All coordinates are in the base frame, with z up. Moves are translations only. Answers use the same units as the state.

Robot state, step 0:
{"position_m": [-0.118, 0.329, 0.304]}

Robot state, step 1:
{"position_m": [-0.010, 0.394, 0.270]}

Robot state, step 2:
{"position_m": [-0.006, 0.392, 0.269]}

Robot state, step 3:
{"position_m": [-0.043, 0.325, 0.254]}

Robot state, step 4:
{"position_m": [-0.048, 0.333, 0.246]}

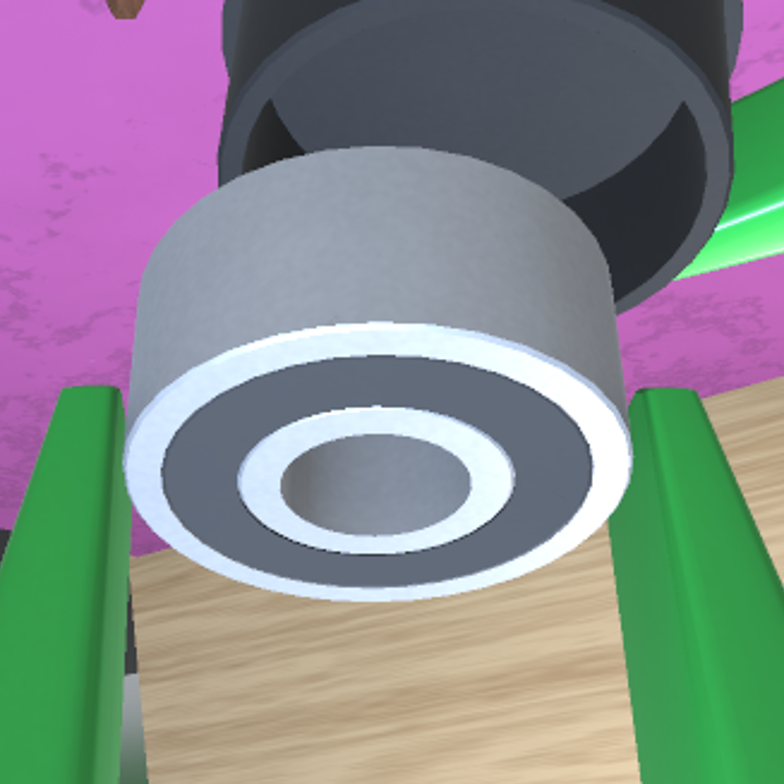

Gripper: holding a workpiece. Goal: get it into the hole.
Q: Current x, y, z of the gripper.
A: [-0.048, 0.333, 0.246]

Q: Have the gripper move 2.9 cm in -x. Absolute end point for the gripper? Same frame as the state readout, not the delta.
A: [-0.077, 0.333, 0.246]
